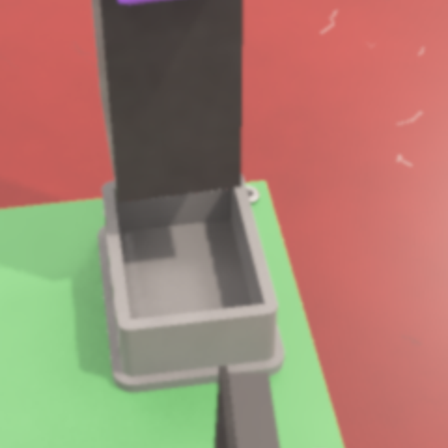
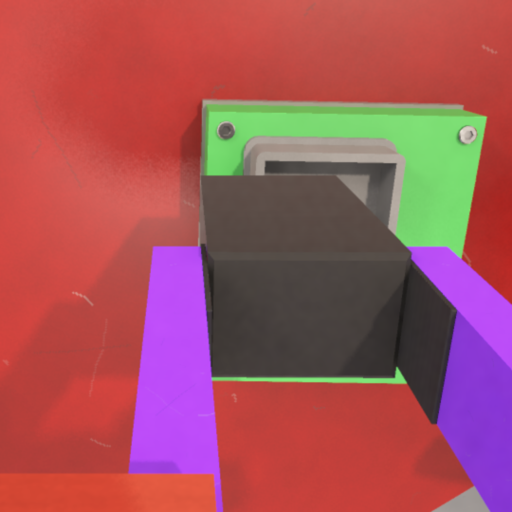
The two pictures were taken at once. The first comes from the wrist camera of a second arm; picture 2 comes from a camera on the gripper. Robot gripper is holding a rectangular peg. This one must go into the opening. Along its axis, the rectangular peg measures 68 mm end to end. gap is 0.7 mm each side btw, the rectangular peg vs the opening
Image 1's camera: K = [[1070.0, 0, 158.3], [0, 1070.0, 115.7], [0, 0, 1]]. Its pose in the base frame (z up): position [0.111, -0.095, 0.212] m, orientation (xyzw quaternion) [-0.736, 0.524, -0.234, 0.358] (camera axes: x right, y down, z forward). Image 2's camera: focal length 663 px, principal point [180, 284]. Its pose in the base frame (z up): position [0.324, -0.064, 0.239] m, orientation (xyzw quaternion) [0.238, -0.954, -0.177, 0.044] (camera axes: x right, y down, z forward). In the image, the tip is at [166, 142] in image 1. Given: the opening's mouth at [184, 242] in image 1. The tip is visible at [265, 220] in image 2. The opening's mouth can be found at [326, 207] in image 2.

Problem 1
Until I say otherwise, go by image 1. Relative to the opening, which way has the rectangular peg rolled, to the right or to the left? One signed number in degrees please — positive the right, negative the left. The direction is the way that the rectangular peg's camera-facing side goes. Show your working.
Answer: Across its tip, its midline runs from [114, 148] to [219, 135]
Matched to the opening, that would run from [113, 147] to [219, 136]
So it's rolled about 1° to the right
Answer: 1
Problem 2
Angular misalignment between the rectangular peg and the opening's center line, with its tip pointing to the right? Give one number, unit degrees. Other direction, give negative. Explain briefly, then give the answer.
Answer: Tip at [166, 142]
30 mm back along its center line: [161, 30]
If it were straight, that would be at [163, 30]
The difference has a component of 1.4 px to the left
At about 4.9 px/mm, that's 1.4 / 4.9 = 0.3 mm
Its back end leans asin(0.3 / 30) = 1° that way, so its tip points to the right
Answer: 1
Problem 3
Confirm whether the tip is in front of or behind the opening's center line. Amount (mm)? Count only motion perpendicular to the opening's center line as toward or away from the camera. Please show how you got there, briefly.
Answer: Image 1: tip at [166, 142], opening at [184, 242]
Image 2: tip at [265, 220], opening at [326, 207]
Let g be the gap along the axis, d the offset away from image 1's camera, and s the offset to the right in image 1
s ≈ -3.2 mm
In image 1 it looks 22.3 mm out along the axis: 0.69 g + 0.72 d + 0.01 s = 22.3
In image 2 it looks -8.1 mm out along the axis: 0.32 g - 0.72 d - 0.62 s = -8.1
Solving: g = 12.1 mm, d = 19.4 mm
Answer: 19.4 mm behind
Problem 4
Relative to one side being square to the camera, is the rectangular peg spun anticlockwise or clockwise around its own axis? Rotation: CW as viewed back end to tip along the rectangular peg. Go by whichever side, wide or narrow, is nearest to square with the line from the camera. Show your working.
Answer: Across its tip, its midline runs from [114, 148] to [219, 135]
Square to the camera, that would run from [113, 144] to [220, 139]
So it's rolled about 7° anticlockwise
Answer: anticlockwise
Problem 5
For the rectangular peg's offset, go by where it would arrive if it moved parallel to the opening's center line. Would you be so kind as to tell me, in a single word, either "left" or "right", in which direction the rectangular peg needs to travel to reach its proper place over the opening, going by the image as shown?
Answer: right
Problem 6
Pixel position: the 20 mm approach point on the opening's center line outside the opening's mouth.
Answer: [182, 174]
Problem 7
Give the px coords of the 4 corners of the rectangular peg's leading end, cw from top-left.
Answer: [106, 100], [205, 88], [234, 188], [123, 202]
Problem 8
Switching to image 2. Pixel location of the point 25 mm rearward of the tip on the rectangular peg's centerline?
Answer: [276, 247]
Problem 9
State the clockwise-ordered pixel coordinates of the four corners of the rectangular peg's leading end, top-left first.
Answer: [204, 178], [330, 178], [323, 259], [203, 259]
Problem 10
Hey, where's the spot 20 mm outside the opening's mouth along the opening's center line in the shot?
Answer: [341, 226]
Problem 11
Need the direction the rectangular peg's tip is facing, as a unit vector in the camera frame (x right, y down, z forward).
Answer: [0.01, -0.37, 0.93]
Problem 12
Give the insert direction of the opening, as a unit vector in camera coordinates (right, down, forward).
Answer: [0.00, -0.36, 0.93]
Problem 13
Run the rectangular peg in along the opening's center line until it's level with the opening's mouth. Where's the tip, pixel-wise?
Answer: [260, 209]
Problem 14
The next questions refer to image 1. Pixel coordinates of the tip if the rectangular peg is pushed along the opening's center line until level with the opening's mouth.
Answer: [168, 181]
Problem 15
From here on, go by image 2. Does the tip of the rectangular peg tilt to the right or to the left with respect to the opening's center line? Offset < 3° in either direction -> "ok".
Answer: ok
